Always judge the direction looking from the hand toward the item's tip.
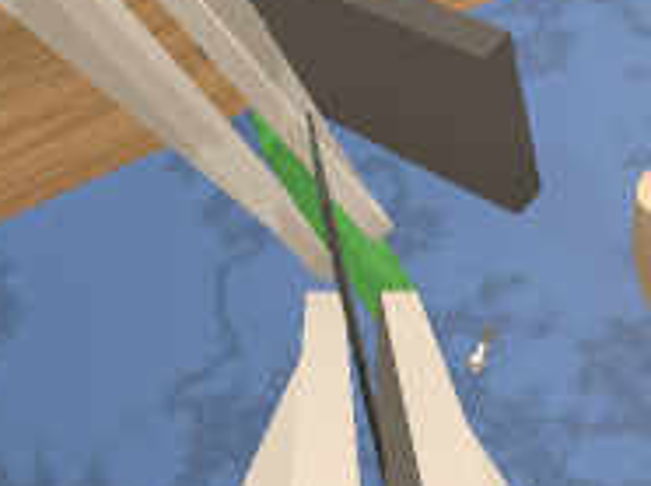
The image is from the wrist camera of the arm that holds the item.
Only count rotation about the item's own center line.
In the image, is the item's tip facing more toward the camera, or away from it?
Away
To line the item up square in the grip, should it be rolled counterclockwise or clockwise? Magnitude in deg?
Clockwise, 13 degrees
